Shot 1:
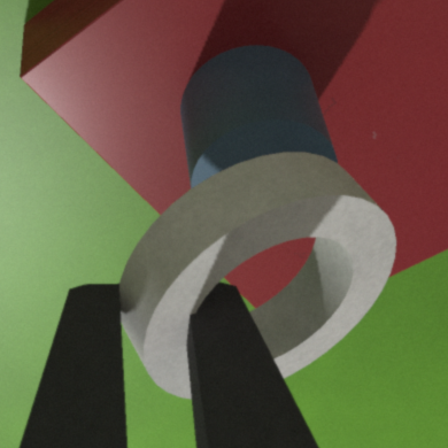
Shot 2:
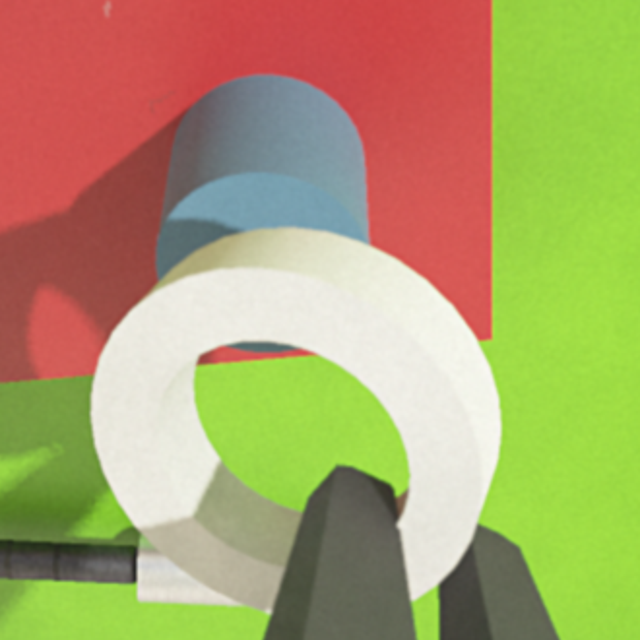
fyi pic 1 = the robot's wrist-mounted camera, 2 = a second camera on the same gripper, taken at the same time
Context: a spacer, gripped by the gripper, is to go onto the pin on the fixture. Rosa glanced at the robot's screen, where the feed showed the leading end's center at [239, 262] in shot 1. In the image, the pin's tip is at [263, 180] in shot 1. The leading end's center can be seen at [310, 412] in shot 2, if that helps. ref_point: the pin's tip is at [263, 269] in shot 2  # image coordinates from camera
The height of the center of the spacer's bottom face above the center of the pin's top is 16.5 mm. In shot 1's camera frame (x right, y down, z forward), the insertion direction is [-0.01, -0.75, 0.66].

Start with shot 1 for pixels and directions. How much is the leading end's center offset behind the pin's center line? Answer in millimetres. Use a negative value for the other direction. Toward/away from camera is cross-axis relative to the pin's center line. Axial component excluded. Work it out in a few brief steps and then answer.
Shot 1: leading end at [239, 262], pin at [263, 180]
Shot 2: leading end at [310, 412], pin at [263, 269]
Let g be the gap along the axis, d the offset away from shot 1's camera, and s the offset to the right in shot 1
s ≈ -5.2 mm
In shot 1 it looks 9.2 mm out along the axis: 0.66 g + 0.76 d + 0.02 s = 9.2
In shot 2 it looks 11.9 mm out along the axis: 0.58 g - 0.8 d - 0.17 s = 11.9
Solving: g = 16.3 mm, d = -1.9 mm
So: -1.9

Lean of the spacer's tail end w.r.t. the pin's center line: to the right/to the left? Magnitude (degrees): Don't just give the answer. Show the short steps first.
Leading end at [239, 262]
10 mm back along its center line: [278, 317]
If it were straight, that would be at [250, 321]
The difference has a component of 28.7 px to the right
At about 8.57 px/mm, that's 28.7 / 8.57 = 3.3 mm
Its tail end leans asin(3.3 / 10) = 19° that way, so its leading end points to the left
So: 19 deg right
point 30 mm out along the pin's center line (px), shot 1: [301, 346]
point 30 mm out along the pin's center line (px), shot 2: [251, 497]
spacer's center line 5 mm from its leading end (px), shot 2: [292, 441]
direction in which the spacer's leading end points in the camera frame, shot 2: [0.28, -0.58, 0.77]
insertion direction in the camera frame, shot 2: [-0.01, -0.75, 0.66]
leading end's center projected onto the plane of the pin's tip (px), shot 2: [310, 298]
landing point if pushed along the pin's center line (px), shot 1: [224, 178]

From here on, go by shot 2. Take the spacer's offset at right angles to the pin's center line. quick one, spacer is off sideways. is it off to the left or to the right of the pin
to the right

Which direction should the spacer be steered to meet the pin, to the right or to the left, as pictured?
It should be steered to the left.
